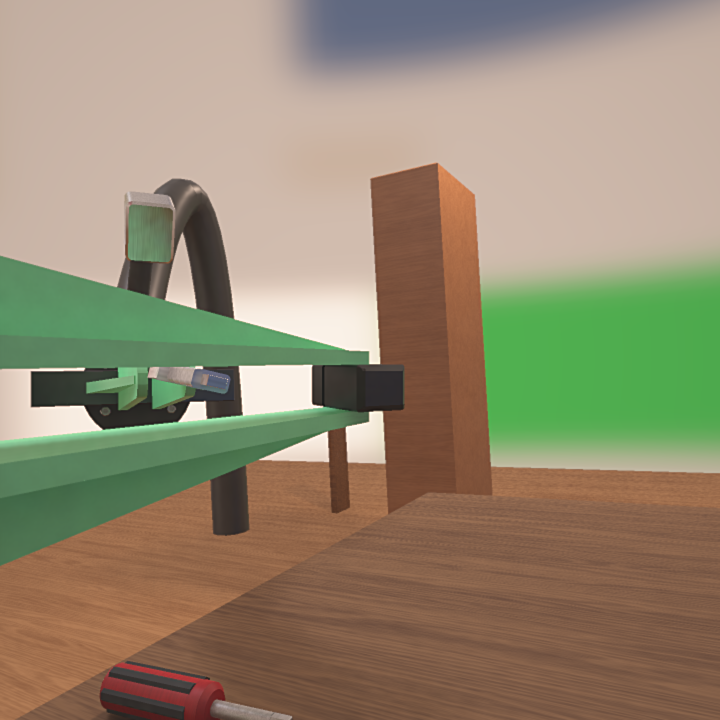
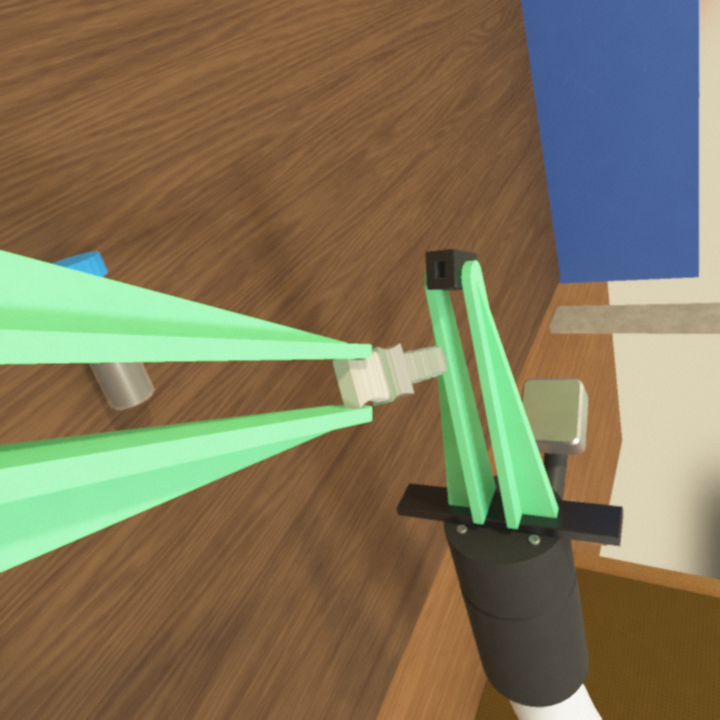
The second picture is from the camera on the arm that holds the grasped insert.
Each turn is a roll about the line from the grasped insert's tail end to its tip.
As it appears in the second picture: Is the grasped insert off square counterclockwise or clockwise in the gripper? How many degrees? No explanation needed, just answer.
counterclockwise, 14.1°
